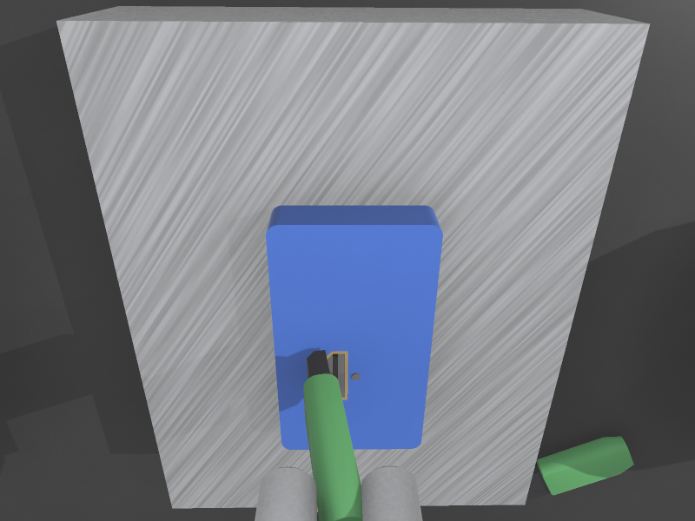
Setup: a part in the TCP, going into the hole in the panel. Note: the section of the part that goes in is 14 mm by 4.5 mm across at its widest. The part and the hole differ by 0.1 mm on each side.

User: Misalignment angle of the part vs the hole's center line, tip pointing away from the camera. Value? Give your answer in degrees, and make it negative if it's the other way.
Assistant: -3.9
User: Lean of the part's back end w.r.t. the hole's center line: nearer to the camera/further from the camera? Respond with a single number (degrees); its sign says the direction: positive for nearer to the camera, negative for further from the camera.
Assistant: -3.9
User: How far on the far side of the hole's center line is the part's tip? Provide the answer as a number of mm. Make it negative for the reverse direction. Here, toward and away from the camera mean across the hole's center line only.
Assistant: -2.3
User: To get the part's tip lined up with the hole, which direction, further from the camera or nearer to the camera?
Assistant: further
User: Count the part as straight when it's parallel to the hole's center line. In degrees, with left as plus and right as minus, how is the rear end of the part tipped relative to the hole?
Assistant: -9.3°
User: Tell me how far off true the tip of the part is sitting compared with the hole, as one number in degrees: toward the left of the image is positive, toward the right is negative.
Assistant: 9.3°
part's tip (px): (316, 371)
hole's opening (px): (335, 376)
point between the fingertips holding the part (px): (338, 494)
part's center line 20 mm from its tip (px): (328, 438)
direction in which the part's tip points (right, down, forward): [-0.17, -0.55, 0.82]
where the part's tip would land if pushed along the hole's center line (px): (316, 368)
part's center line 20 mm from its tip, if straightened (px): (313, 434)
